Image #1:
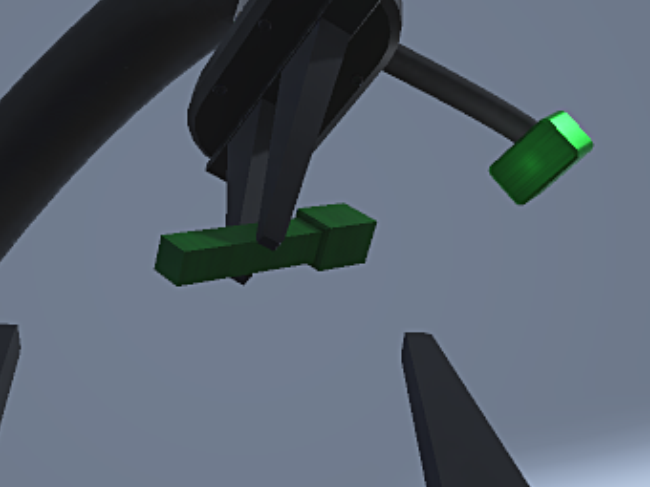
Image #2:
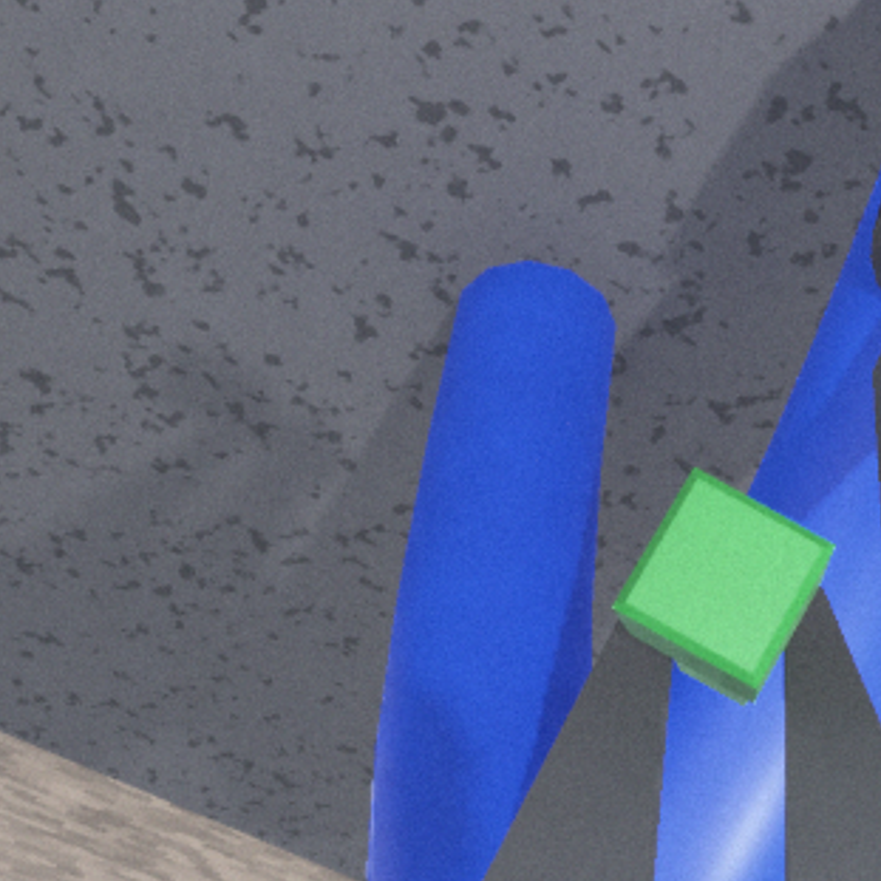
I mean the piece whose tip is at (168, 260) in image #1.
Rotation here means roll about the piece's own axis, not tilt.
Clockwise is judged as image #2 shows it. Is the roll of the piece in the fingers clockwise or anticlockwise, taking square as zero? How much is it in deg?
28.1° clockwise

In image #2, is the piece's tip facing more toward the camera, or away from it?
Away

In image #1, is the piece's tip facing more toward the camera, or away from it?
Toward
